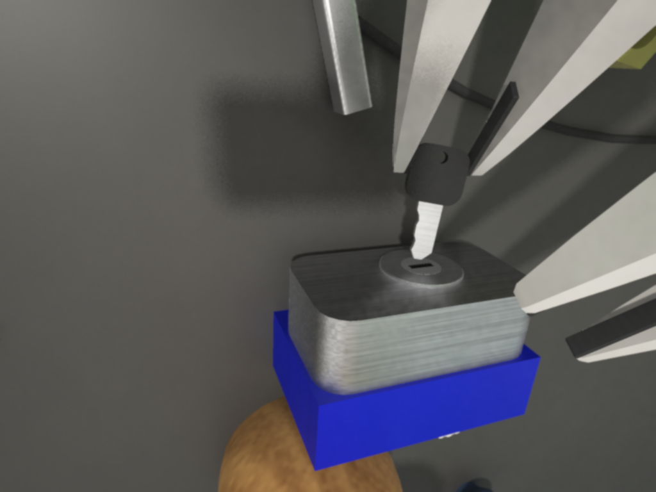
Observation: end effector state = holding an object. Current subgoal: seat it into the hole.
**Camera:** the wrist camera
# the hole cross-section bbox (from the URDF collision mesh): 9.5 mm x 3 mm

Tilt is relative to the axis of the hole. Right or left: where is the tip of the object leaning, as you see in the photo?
left
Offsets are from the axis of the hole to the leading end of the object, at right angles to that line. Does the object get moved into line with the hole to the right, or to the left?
right
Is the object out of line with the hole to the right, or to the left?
left
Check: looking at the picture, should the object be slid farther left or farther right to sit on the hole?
Farther right
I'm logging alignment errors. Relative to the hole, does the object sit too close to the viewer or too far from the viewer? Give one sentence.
It sits too close to the viewer.
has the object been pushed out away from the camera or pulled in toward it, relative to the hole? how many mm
pulled in toward the camera, 3 mm
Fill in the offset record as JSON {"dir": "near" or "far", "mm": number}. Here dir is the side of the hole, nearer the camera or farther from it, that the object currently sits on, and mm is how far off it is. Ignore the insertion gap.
{"dir": "near", "mm": 3}
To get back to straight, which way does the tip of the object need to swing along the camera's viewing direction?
Away from the camera
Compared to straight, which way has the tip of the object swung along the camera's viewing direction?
Toward the camera
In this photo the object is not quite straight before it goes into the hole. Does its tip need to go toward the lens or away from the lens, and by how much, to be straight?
Away from the lens, 10.7°
